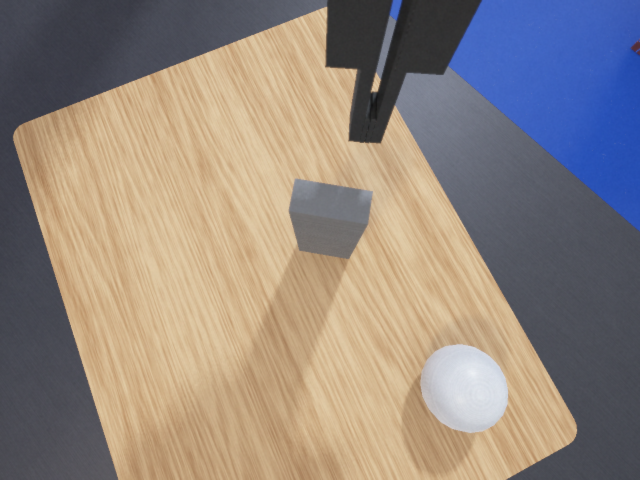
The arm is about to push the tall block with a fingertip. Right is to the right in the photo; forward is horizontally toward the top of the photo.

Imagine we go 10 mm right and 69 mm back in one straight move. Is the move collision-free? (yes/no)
no
